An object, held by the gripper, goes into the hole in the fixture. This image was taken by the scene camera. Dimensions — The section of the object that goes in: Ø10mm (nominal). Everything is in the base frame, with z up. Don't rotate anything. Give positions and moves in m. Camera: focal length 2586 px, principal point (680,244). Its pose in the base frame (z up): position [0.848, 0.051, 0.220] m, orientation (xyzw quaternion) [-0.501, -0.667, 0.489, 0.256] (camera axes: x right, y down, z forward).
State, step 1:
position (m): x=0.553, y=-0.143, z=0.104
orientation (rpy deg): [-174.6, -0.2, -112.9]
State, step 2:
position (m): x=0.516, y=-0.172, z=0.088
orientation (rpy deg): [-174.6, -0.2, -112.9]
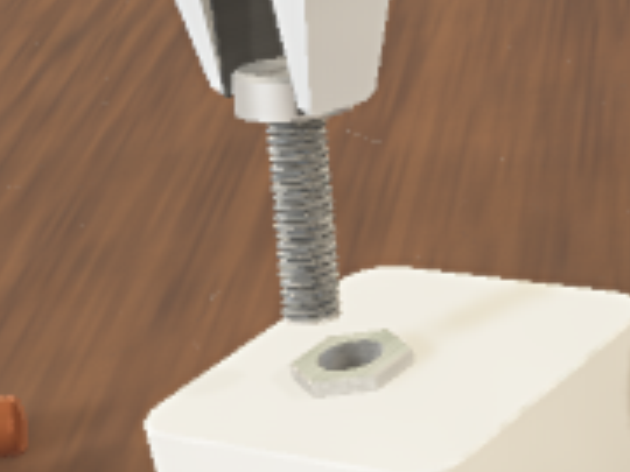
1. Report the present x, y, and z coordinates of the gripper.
x=0.516, y=-0.172, z=0.088
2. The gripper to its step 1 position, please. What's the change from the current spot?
x=0.037, y=0.029, z=0.016
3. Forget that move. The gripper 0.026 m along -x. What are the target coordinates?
x=0.490, y=-0.172, z=0.088
